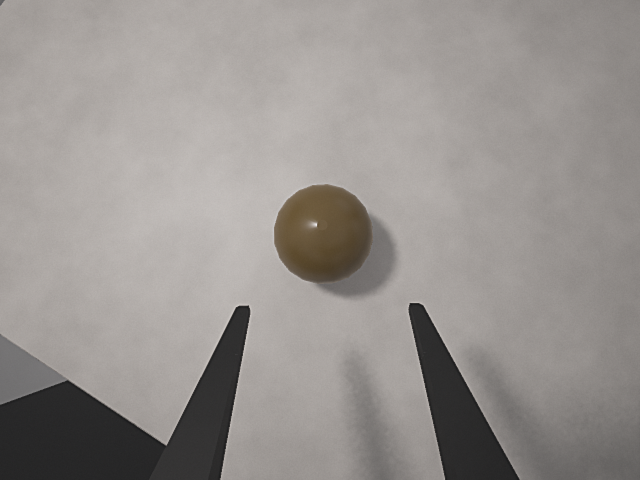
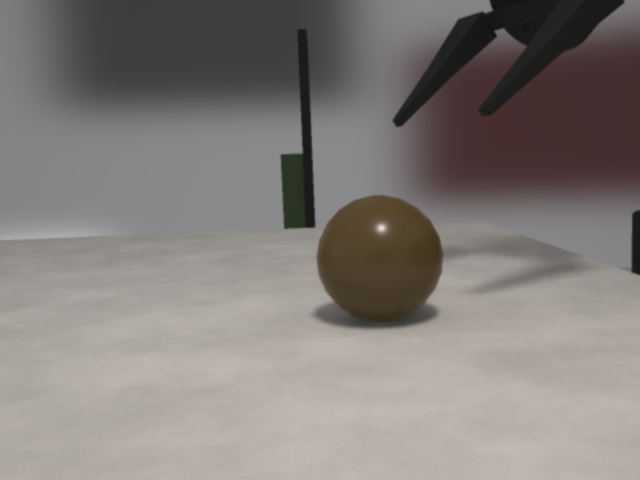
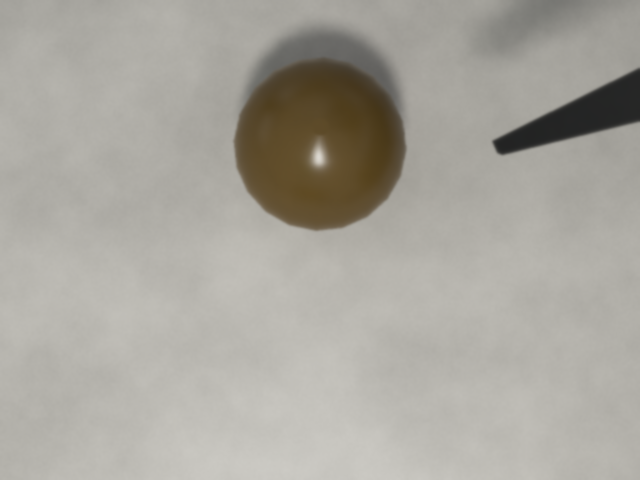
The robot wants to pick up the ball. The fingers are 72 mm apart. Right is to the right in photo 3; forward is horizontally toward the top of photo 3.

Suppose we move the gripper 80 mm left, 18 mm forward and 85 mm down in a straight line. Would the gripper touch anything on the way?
Yes
